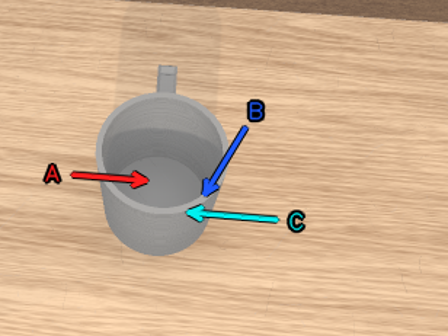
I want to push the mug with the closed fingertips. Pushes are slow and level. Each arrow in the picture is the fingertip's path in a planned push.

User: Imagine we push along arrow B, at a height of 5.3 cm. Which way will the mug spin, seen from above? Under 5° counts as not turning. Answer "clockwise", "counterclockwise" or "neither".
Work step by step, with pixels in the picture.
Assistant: The push goes from (245, 128) to (205, 193).
In the picture, it goes mostly down.
The center of mass is at (159, 174). Projected to the push's height, it's at (160, 165).
The push's line passes right of the center of mass.
Pushing down, right of the center of mass, turns it clockwise.
Answer: clockwise
